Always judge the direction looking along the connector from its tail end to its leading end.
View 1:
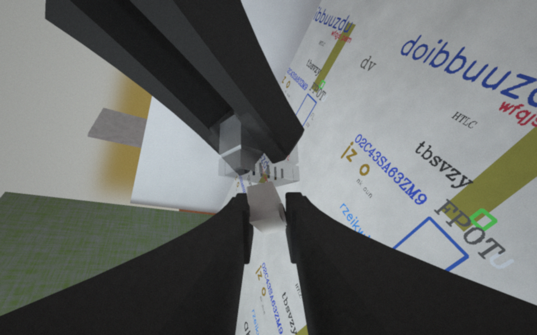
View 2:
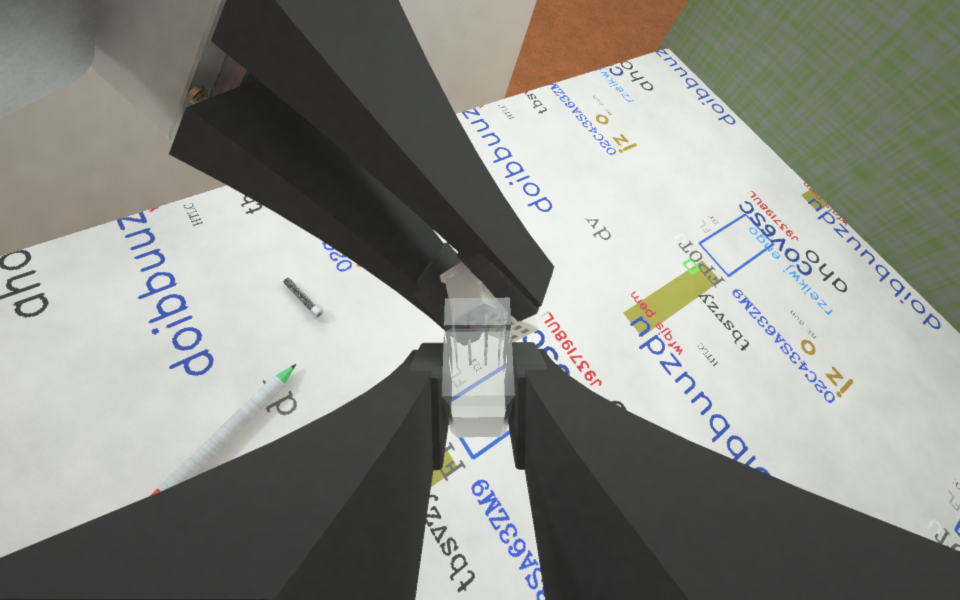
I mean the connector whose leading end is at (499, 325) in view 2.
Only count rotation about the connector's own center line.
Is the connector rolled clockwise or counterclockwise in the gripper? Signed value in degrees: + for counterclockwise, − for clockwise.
10
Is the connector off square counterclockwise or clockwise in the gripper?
counterclockwise
